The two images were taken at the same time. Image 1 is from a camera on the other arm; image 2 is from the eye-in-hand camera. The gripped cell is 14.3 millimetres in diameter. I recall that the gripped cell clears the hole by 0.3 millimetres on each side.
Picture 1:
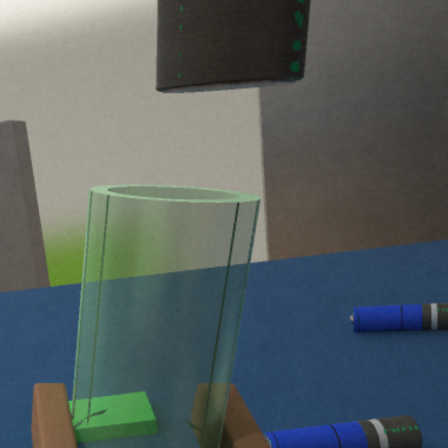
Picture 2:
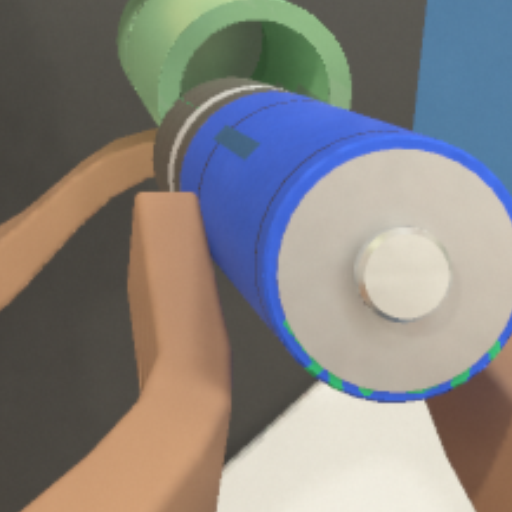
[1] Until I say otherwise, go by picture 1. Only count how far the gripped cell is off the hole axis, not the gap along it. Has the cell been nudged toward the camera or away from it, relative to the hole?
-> Toward it

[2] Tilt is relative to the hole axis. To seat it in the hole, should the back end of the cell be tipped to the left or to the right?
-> right

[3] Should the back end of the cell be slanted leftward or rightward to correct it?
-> It should be slanted rightward.
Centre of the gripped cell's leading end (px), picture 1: (227, 87)
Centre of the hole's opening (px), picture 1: (172, 192)
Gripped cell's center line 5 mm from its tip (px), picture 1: (229, 34)
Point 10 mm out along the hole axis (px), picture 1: (183, 100)
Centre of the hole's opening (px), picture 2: (254, 95)
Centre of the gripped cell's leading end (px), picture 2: (231, 156)
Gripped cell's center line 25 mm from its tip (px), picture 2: (293, 198)
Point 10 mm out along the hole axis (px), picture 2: (276, 113)
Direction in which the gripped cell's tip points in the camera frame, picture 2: [-0.03, -0.07, 1.00]
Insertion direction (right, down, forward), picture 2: [-0.03, -0.16, 0.99]
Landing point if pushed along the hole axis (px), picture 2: (211, 132)
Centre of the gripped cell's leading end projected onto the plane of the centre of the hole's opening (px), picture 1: (211, 197)

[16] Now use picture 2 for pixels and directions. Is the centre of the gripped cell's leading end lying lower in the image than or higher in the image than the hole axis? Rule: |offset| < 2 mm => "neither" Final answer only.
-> Lower

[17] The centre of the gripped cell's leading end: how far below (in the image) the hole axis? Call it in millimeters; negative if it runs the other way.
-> 3.7
